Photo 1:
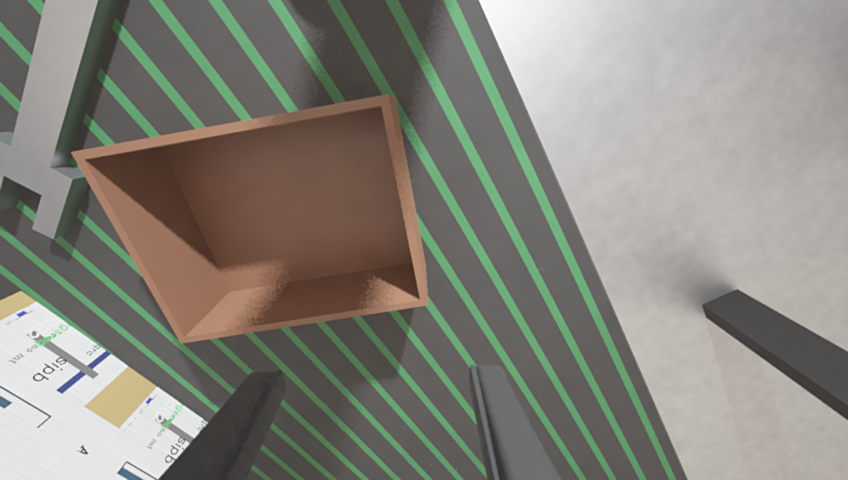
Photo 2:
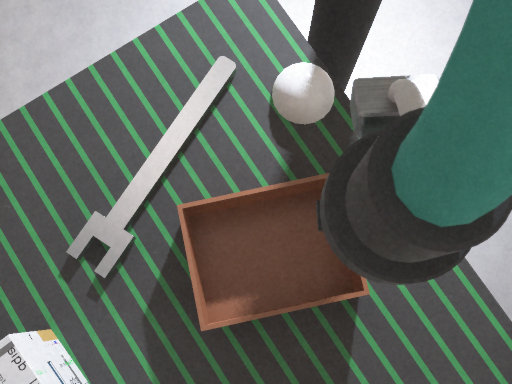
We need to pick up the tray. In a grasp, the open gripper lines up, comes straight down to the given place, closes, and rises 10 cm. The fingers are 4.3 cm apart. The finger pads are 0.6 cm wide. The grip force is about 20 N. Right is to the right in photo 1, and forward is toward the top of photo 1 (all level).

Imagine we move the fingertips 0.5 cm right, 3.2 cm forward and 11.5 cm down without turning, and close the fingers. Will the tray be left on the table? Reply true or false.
false

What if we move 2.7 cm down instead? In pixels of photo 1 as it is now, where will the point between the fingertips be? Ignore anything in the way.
(387, 308)

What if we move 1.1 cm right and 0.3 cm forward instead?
(423, 364)
